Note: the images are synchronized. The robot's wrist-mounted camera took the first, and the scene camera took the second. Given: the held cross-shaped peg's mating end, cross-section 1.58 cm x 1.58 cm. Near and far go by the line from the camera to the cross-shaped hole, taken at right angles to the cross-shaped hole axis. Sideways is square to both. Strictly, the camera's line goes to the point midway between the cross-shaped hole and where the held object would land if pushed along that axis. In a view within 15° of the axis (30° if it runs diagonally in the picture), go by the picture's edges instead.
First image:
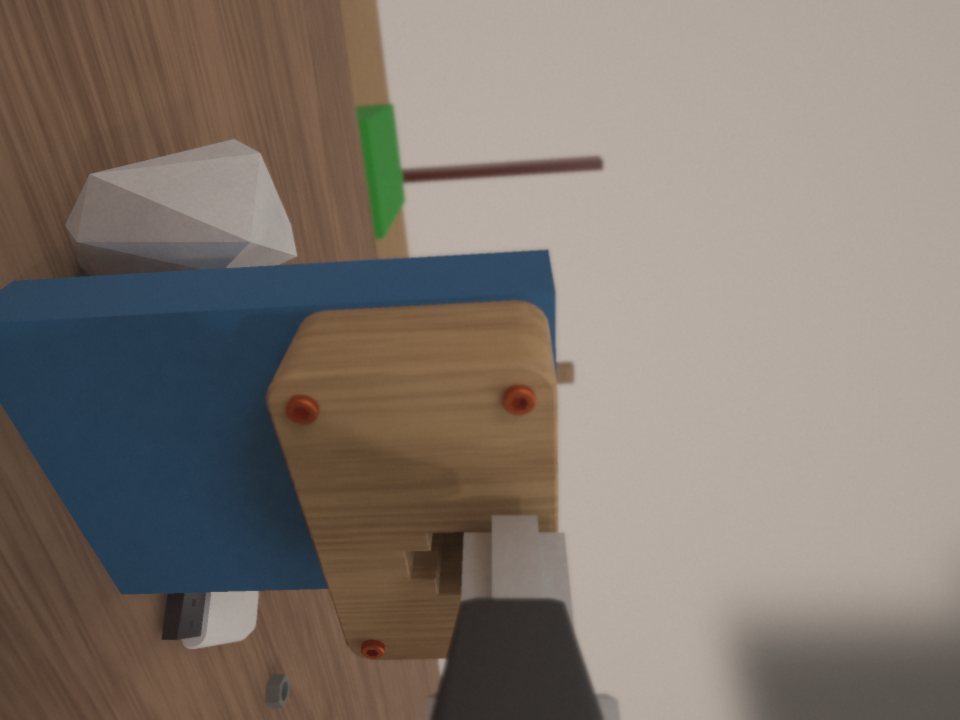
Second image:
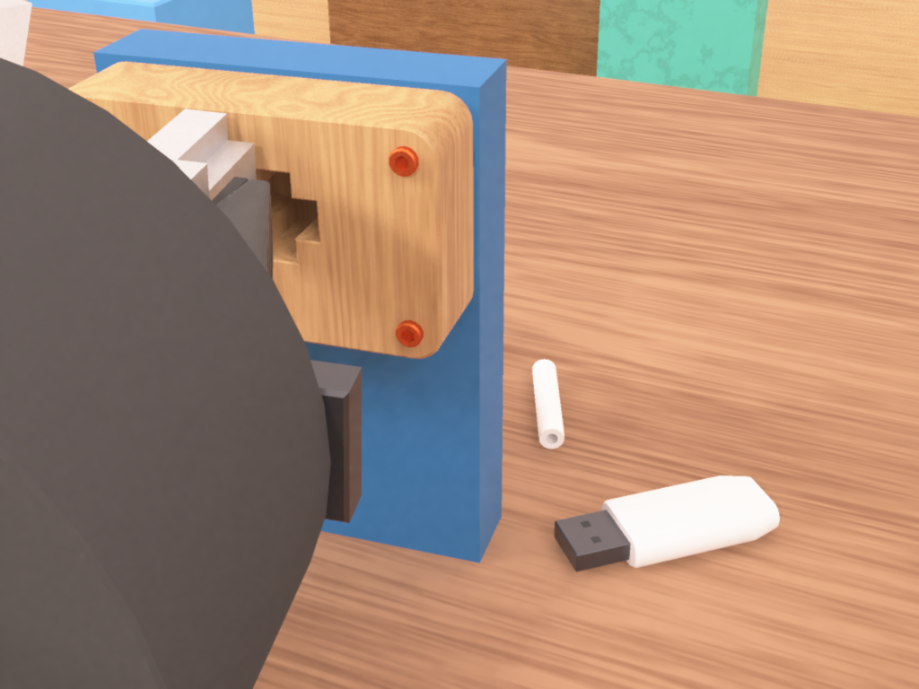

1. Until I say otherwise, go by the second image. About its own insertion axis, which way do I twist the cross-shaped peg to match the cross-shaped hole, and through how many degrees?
Counterclockwise, through 3 degrees.
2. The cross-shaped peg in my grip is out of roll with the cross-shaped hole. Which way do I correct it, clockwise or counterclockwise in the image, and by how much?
Counterclockwise, by 3°.
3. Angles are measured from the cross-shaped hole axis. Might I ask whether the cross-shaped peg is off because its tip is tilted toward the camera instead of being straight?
No
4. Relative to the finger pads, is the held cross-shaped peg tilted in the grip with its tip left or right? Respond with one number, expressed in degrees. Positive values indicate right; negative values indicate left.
0
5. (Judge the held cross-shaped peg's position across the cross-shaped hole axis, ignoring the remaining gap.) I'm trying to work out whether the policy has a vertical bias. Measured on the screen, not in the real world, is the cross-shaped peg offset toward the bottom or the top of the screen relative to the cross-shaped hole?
Top
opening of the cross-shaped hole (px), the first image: [454, 565]
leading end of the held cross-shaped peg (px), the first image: [513, 544]
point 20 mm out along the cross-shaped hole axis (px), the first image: [446, 677]
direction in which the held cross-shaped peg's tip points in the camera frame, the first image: [0.01, -0.65, 0.76]
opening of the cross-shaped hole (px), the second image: [272, 216]
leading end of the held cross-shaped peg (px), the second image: [208, 158]
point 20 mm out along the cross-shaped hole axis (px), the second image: [216, 267]
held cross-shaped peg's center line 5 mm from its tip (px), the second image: [197, 169]
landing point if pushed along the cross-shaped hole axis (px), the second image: [218, 151]
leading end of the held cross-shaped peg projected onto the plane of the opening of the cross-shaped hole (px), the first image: [513, 528]
